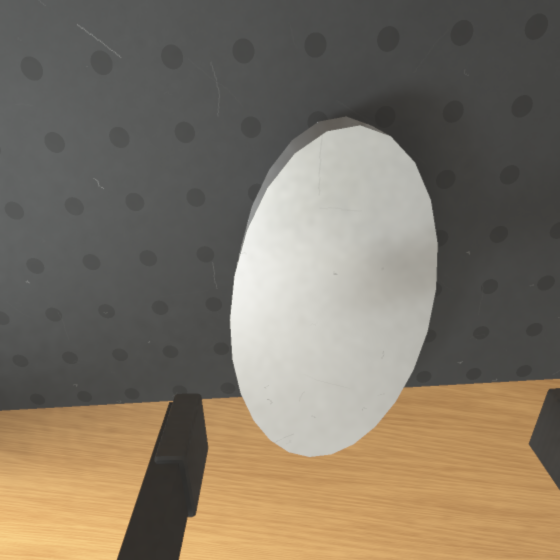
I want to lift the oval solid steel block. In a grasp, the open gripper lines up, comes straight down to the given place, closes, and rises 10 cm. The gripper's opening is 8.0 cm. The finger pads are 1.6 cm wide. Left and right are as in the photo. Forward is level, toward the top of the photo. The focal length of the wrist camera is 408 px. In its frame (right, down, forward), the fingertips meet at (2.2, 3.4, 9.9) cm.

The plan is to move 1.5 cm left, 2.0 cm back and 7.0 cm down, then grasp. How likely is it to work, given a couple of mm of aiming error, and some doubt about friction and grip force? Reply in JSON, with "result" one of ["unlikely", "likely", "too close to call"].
{"result": "unlikely"}
